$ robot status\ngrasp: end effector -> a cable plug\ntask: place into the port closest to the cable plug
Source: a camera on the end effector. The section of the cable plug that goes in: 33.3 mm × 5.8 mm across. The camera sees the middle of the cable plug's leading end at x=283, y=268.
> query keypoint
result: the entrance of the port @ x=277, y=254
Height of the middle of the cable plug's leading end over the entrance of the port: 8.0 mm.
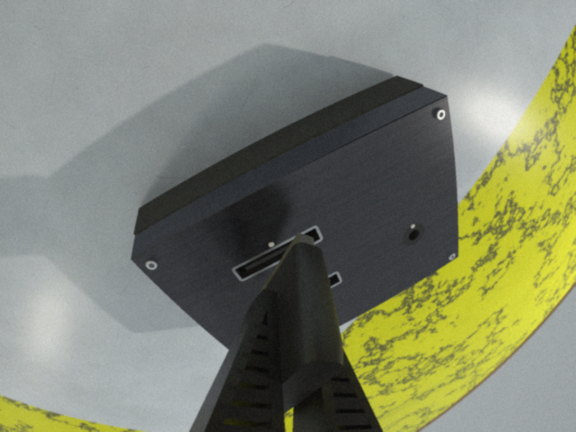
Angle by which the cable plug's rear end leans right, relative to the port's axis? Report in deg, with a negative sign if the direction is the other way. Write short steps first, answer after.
Leading end at x=283, y=268
30 mm back along its center line: x=289, y=339
If it were straight, that would be at x=310, y=335
The difference has a component of 21.5 px left
At about 3.45 px/mm, that's 21.5 / 3.45 = 6.2 mm
Its rear end leans asin(6.2 / 30) = 12° that way, so its leading end points right
=> -12
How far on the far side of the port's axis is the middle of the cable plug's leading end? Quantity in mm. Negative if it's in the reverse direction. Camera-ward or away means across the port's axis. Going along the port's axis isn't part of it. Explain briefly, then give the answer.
Leading end at x=283, y=268, port at x=277, y=254
Gap along the axis ≈ 8.0 mm
Pushed straight in, it lands at x=277, y=254
Its miss has a component of 0.1 px to the far side
Scale that way ≈ 1.98 px/mm
Offset = 0.1 / 1.98 = 0.1 mm
=> 0.1
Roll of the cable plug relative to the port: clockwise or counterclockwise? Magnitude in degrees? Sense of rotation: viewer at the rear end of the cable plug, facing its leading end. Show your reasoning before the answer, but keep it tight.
Across its leading end, its midline runs from x=276, y=266 to x=290, y=270
Matched to the port, that would run from x=280, y=263 to x=286, y=273
So it's rolled about 41° counterclockwise
=> counterclockwise, 41°
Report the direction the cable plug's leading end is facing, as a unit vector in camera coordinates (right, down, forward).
[-0.07, -0.57, 0.82]
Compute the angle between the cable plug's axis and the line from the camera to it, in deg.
44°
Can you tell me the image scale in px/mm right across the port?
2.7
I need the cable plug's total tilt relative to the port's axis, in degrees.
12°
